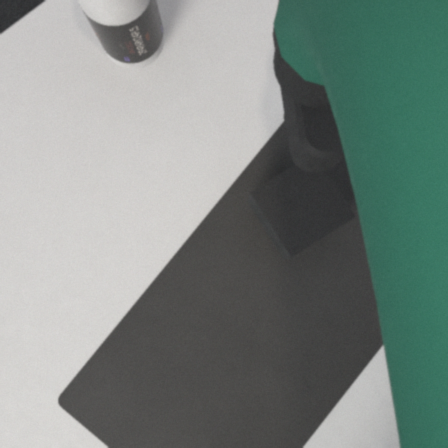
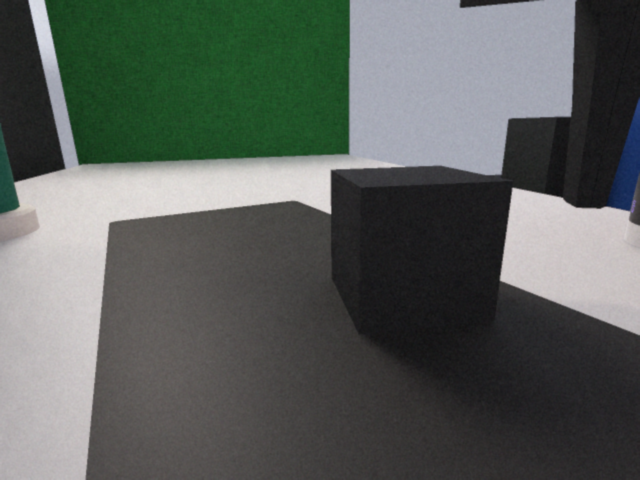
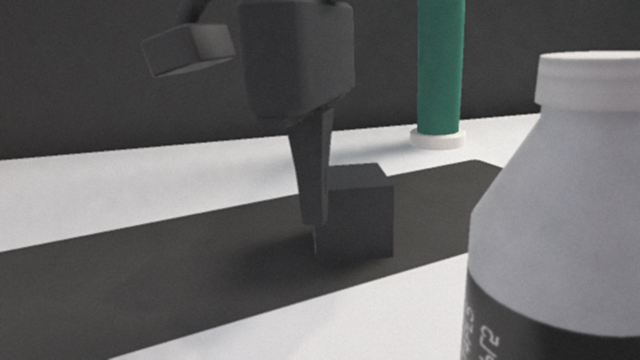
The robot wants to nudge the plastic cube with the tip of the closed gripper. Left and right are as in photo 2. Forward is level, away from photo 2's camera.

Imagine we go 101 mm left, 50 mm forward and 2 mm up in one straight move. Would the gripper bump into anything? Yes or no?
Yes
